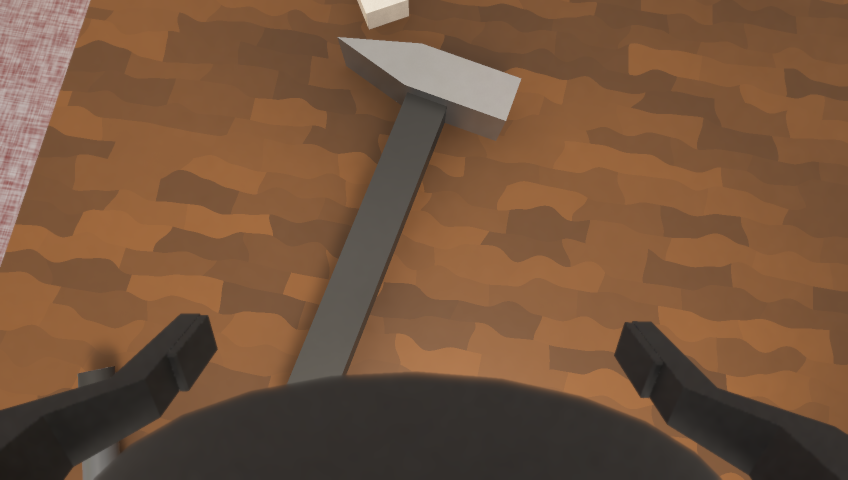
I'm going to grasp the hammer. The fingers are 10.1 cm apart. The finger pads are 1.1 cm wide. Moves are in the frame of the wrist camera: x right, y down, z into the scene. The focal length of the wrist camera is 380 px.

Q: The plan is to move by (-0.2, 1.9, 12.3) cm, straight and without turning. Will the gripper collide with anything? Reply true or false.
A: true

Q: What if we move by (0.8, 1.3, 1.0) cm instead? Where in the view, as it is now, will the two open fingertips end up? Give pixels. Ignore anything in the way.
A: (262, 369) and (628, 375)

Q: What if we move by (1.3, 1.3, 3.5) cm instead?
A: (309, 345) and (603, 350)
